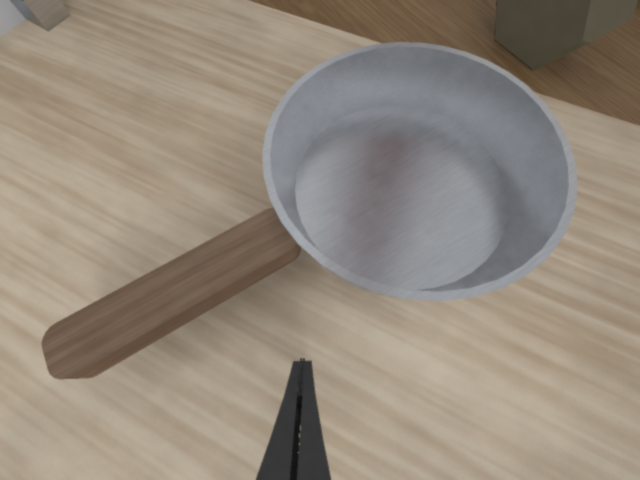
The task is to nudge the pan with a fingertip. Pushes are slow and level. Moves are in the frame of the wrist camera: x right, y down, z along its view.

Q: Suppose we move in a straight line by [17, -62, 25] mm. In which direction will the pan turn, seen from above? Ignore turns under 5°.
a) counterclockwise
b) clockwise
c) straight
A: b

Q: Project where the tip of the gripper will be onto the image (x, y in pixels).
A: [340, 226]

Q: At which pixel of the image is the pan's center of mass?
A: [390, 185]

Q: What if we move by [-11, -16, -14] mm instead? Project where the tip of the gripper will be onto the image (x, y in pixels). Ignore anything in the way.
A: [273, 345]

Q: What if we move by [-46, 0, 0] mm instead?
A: [192, 372]
